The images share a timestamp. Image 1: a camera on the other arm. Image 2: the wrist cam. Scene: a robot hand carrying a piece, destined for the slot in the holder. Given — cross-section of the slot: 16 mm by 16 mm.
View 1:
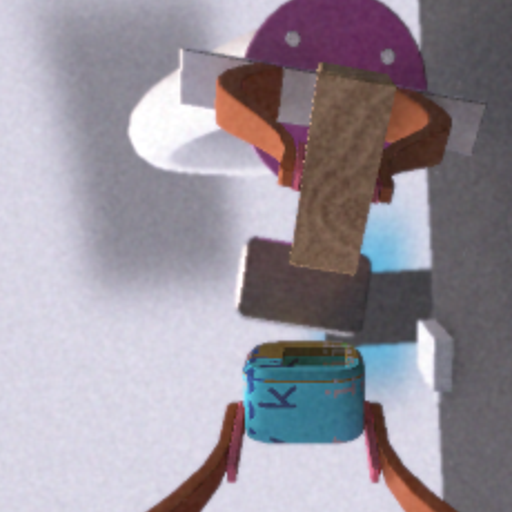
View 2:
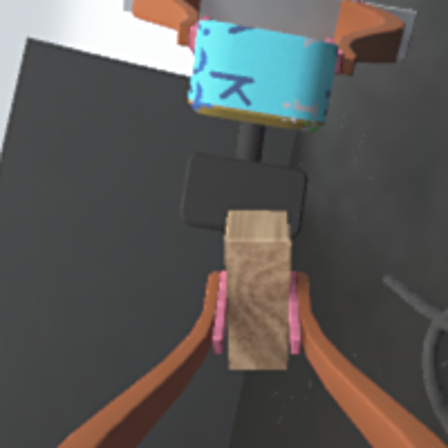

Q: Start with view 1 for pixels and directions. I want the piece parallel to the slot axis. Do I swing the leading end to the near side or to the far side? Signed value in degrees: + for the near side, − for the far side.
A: 15
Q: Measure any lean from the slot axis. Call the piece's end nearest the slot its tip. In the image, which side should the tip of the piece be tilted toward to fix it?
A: Right
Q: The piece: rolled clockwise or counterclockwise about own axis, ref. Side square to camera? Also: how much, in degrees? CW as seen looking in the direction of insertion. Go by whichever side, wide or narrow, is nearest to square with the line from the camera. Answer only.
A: Counterclockwise, 4°
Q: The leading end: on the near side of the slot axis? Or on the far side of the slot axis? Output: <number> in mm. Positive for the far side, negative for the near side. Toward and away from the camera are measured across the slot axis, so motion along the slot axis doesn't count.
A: 0
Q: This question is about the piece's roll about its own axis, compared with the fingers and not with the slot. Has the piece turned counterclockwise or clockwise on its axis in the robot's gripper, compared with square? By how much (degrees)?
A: 0°
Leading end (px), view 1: [322, 257]
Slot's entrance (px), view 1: [314, 355]
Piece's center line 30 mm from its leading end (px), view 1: [347, 122]
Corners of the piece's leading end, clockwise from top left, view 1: [294, 242], [350, 251], [352, 274], [291, 265]
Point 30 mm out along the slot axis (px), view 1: [314, 232]
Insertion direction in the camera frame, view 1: [0.00, 0.94, 0.33]
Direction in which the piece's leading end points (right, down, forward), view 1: [-0.16, 0.82, 0.56]
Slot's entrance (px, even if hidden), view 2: [267, 121]
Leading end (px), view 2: [258, 224]
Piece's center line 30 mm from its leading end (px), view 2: [258, 324]
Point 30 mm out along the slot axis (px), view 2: [246, 246]
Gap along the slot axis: 24 mm
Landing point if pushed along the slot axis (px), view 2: [274, 122]
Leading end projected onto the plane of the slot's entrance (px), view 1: [322, 355]
